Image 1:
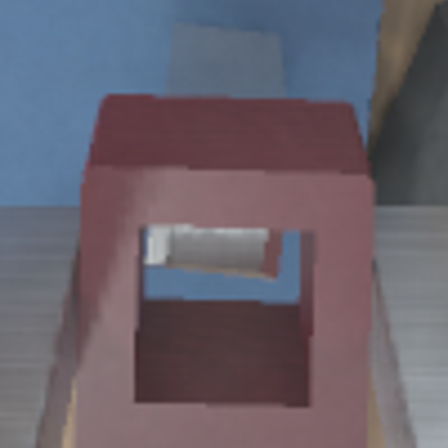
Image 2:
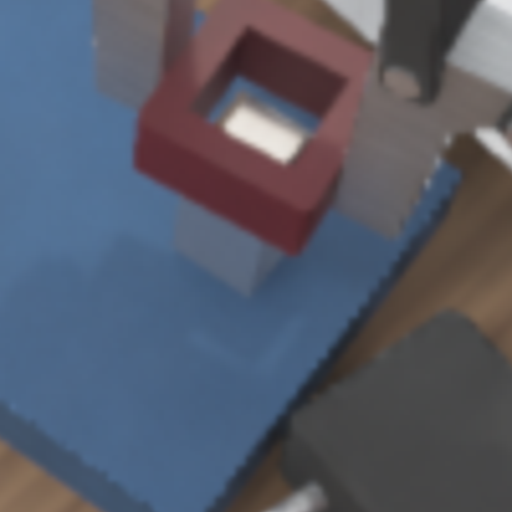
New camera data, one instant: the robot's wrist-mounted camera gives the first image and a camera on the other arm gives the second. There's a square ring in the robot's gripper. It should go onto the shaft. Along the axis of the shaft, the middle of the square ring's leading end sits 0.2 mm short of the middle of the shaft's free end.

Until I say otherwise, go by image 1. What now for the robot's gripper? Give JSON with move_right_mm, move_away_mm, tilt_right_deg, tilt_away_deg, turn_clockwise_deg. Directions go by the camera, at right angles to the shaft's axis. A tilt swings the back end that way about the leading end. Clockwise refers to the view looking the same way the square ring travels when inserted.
{"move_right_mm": -0.5, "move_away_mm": -0.2, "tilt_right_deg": 0, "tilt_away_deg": 0, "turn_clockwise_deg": 5}
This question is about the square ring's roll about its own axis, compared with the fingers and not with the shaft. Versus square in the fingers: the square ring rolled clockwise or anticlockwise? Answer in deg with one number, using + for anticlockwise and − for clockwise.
-2
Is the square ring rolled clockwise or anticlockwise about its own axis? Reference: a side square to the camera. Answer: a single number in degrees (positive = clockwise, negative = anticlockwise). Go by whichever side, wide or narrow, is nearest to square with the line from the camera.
2
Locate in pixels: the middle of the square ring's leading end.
[224, 223]
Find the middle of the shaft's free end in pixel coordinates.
[219, 219]
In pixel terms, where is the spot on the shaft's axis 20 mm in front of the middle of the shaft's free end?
[218, 379]
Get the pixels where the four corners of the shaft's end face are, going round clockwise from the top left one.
[177, 166], [272, 177], [261, 272], [166, 261]
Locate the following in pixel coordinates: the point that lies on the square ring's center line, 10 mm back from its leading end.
[224, 295]
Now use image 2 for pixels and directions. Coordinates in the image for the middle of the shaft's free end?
[256, 141]
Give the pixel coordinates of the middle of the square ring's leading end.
[259, 143]
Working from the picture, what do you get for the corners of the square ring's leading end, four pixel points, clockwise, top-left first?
[224, 33], [388, 119], [296, 260], [128, 168]
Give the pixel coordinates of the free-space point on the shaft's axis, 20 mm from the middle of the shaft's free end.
[273, 60]
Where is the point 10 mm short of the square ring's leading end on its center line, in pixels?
[267, 104]
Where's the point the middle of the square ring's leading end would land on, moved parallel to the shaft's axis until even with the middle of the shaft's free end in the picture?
[259, 144]
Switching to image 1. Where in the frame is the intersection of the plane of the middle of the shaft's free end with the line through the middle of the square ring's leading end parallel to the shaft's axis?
[224, 221]
